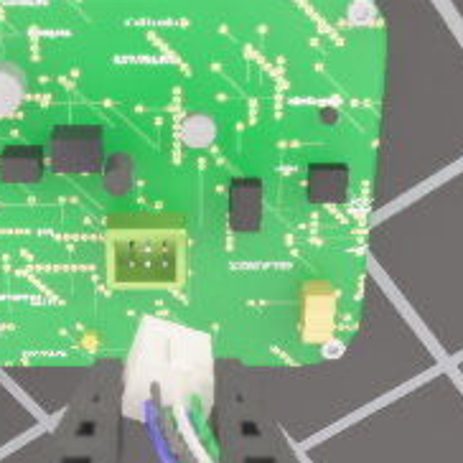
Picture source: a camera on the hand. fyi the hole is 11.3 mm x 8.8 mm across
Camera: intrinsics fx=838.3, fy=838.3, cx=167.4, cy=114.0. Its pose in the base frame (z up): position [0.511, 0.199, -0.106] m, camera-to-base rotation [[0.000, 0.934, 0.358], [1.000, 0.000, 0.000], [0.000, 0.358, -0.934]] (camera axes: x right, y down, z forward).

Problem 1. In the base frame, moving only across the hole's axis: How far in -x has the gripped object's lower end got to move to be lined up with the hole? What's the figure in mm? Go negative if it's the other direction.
4

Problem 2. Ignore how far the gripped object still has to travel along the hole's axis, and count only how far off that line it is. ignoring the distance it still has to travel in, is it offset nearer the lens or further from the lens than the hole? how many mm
further from the lens, 4 mm

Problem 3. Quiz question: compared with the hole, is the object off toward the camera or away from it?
Away from it

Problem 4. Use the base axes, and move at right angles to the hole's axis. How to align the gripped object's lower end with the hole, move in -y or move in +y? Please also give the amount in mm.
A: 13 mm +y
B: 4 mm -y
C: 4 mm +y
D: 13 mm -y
B

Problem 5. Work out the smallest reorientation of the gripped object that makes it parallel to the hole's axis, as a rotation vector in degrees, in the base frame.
[0, 9, 0]

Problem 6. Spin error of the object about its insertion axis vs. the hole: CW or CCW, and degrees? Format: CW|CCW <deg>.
CW 19

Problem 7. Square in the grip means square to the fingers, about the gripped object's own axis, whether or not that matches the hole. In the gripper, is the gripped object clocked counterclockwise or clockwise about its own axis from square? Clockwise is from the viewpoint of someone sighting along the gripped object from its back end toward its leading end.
clockwise

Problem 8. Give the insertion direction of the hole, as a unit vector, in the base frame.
[0.00, 0.00, -1.00]

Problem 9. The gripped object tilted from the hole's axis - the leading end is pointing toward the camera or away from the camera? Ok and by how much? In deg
9° away

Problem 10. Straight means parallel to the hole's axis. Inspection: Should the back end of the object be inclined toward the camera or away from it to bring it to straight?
The back end should be inclined 9° away from the camera.

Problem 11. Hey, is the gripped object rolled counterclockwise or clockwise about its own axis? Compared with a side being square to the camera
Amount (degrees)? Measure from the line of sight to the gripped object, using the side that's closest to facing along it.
20° clockwise

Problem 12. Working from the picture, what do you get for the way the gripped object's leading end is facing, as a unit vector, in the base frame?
[0.15, 0.00, -0.99]

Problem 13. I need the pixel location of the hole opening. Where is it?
(145, 261)

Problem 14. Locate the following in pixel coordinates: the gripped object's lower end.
(167, 346)

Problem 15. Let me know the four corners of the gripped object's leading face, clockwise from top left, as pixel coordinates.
(143, 313), (209, 334), (191, 379), (126, 359)

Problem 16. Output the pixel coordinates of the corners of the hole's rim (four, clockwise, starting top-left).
(113, 239), (176, 239), (176, 281), (114, 281)

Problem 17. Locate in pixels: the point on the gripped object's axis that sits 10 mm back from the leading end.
(168, 379)

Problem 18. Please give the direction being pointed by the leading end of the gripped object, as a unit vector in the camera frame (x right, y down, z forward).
[0.00, -0.21, 0.98]

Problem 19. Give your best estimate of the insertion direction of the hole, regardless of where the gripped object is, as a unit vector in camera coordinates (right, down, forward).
[0.00, -0.36, 0.93]

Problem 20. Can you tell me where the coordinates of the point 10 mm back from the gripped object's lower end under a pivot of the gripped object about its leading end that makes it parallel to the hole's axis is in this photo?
(167, 388)

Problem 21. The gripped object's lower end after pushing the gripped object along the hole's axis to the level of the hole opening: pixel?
(167, 278)
